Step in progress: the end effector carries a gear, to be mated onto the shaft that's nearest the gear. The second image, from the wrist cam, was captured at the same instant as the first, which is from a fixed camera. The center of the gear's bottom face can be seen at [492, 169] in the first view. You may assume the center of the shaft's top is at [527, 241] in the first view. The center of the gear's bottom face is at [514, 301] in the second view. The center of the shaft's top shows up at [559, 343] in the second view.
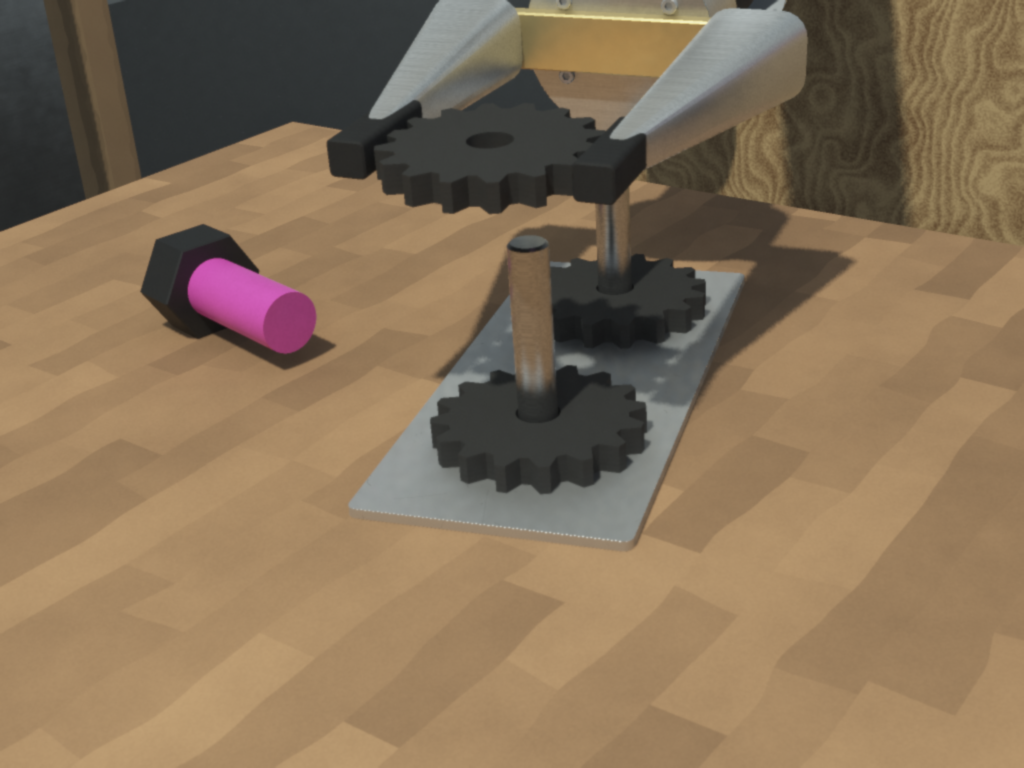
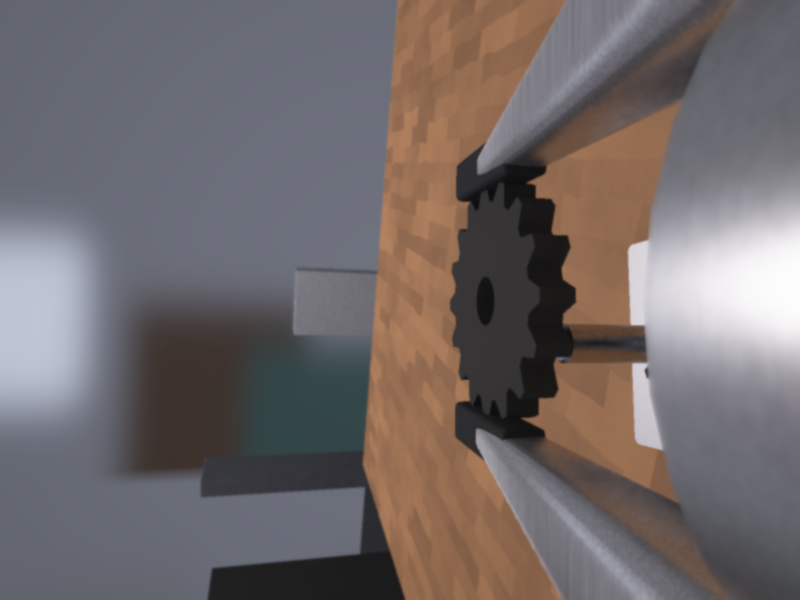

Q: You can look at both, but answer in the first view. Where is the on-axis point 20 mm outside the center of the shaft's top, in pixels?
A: [522, 166]
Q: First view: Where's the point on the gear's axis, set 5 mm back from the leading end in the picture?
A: [490, 151]
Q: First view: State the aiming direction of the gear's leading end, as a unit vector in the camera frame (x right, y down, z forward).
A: [0.06, 0.87, 0.49]
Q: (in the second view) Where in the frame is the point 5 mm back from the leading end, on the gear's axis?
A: [496, 301]
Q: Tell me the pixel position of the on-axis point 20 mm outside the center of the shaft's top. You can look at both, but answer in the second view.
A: [491, 343]
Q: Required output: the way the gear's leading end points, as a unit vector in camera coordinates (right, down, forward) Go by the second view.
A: [0.98, 0.00, 0.21]
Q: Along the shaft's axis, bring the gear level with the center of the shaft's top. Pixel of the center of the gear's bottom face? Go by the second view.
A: [572, 302]
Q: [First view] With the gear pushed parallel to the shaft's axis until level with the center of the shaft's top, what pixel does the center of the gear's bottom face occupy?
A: [496, 230]
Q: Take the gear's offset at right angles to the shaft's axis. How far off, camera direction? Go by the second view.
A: 6.0 mm too close to the camera.
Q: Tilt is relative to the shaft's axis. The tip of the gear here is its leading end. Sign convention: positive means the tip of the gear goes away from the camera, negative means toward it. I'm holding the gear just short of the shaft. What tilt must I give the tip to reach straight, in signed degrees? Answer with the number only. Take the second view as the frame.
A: 2
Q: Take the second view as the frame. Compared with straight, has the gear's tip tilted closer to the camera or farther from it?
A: Closer to the camera.
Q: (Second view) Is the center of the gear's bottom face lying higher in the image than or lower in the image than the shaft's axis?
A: higher
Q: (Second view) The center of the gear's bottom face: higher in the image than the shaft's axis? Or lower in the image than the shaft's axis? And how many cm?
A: higher, 1.09 cm
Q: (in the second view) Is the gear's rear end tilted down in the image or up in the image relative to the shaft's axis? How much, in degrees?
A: down, 1°
